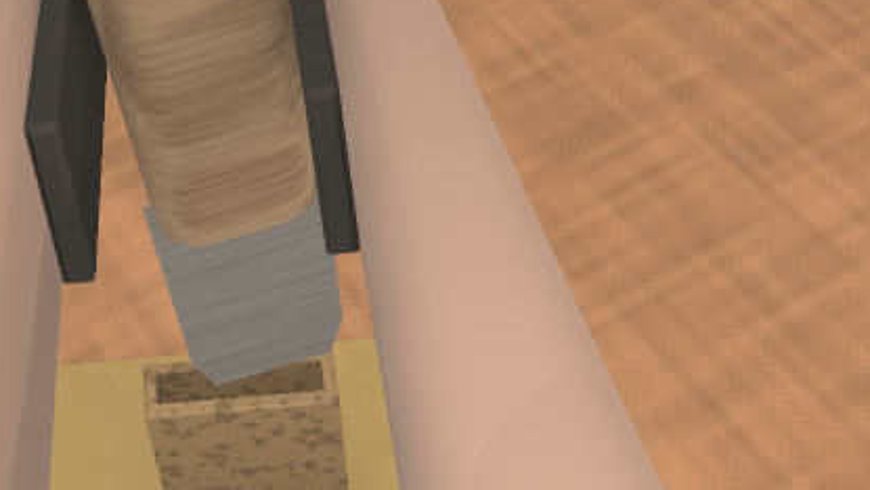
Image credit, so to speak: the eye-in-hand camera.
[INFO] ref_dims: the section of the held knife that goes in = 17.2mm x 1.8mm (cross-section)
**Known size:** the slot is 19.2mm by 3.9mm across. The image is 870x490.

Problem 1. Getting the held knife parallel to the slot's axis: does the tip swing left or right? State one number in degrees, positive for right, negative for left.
-2
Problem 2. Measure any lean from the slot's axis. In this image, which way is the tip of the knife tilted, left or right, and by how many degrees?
Right, 2 degrees
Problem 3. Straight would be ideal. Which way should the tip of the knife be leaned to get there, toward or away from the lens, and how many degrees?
Toward the lens, 6°
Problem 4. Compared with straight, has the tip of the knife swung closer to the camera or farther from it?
farther
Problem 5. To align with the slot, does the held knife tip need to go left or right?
left
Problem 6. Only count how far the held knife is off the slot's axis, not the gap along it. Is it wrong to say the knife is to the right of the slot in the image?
No
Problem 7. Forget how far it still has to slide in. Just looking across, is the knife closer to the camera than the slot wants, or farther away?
closer
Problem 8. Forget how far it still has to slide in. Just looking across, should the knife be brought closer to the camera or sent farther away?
farther away
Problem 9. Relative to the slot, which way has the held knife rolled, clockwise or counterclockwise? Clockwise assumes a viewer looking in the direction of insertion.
counterclockwise
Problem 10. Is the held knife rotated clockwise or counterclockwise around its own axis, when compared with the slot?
counterclockwise
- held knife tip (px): (272, 365)
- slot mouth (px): (238, 382)
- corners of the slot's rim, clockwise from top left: (155, 374), (320, 360), (324, 390), (156, 404)
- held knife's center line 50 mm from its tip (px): (215, 117)
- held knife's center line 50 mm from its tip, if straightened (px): (227, 70)
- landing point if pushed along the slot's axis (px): (274, 383)
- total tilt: 6°
